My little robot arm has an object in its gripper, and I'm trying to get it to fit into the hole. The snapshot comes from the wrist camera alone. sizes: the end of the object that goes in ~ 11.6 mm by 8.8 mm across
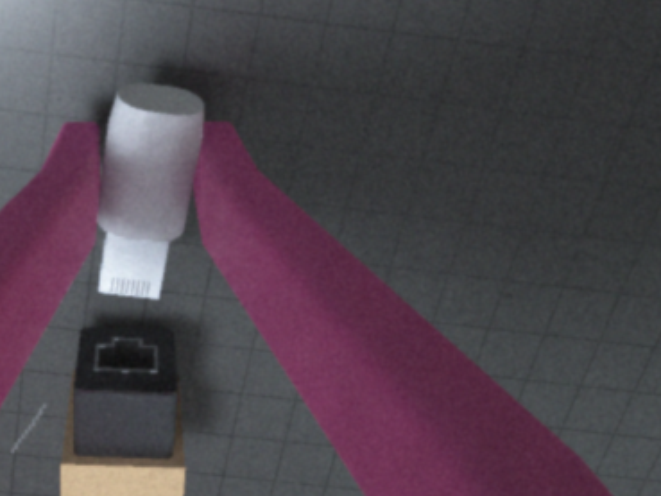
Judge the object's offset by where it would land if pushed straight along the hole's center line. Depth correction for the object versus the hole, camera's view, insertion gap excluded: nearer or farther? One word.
farther
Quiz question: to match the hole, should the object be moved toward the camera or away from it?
Away from it
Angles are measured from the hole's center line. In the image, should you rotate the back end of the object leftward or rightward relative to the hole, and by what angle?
Leftward, 6°
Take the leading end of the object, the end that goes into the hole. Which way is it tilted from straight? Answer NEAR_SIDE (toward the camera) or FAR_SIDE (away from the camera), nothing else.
FAR_SIDE
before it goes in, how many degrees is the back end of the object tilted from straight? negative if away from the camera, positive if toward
+3°
